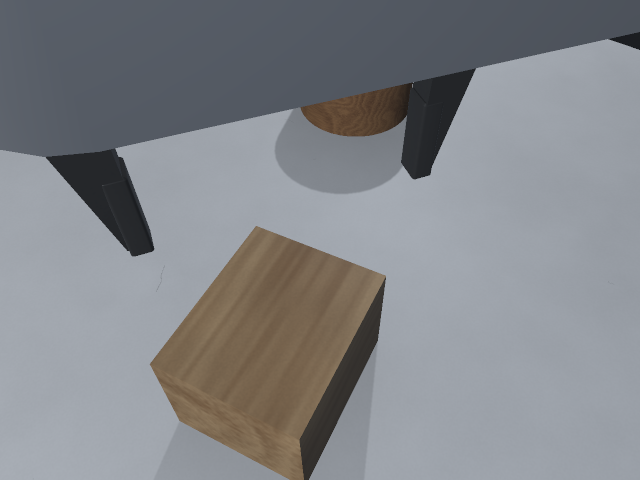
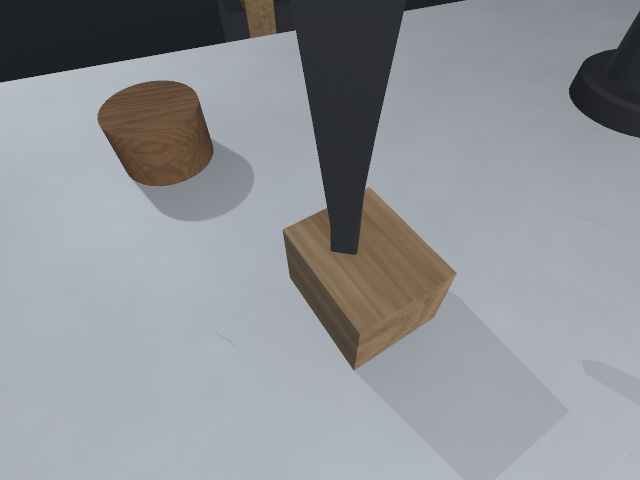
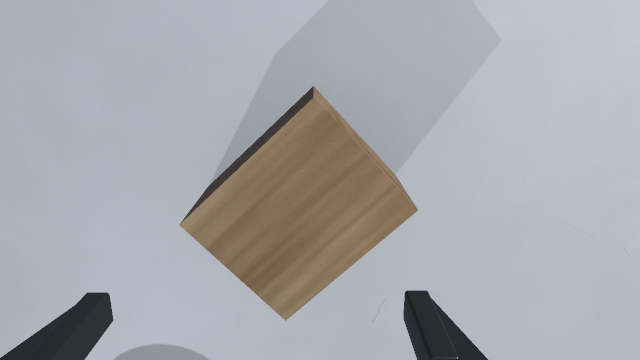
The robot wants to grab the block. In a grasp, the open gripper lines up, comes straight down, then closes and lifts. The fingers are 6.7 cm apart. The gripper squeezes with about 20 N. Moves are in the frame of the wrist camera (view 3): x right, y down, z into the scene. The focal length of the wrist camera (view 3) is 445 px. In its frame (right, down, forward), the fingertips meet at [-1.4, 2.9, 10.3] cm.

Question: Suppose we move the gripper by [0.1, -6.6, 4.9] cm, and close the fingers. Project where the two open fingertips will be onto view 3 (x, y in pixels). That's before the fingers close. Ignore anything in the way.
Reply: [181, 69] and [378, 70]

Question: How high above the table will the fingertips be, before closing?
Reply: 1.4 cm

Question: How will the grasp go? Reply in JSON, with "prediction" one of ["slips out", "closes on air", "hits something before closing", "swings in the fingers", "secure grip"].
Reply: {"prediction": "closes on air"}

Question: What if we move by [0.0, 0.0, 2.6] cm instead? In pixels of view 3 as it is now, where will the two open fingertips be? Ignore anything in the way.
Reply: [154, 280] and [386, 279]

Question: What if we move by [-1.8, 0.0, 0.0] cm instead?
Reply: [33, 306] and [325, 304]

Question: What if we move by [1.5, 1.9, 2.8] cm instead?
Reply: [209, 345] and [438, 343]
